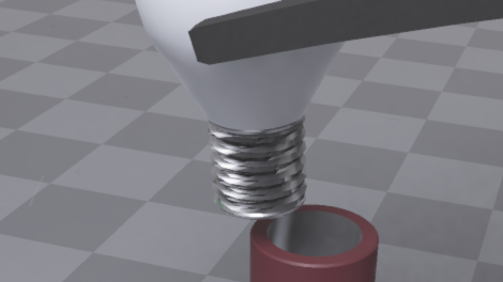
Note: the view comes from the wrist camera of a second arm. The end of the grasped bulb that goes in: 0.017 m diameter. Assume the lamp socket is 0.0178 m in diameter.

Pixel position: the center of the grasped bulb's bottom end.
[260, 199]

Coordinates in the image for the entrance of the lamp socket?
[314, 232]

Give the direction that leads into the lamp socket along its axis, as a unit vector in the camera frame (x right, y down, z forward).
[-0.04, 0.85, 0.53]

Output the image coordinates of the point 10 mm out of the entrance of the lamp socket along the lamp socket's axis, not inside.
[316, 183]

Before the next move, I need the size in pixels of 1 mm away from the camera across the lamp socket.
2.6

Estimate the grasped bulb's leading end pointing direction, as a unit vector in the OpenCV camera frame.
[0.02, 0.83, 0.56]

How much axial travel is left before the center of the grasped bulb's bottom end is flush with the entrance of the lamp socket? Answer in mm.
8 mm

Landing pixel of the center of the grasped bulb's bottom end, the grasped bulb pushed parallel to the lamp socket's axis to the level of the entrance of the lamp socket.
[260, 235]

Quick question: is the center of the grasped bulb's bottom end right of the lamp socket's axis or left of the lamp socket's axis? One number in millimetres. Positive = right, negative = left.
-10

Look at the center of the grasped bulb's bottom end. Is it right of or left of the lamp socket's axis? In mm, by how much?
10 mm left

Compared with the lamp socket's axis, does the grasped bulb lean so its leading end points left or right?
right

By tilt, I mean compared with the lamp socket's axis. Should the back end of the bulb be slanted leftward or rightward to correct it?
It should be slanted rightward.

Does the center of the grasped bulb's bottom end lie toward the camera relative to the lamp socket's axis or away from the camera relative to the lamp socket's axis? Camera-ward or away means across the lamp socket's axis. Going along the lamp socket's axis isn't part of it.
toward

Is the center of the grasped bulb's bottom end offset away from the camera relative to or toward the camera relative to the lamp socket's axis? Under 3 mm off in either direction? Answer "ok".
ok

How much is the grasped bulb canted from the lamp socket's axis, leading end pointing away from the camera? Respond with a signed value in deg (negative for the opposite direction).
1

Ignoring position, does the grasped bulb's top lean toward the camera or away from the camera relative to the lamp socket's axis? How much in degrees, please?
1 degree toward

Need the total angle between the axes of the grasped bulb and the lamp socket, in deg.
4
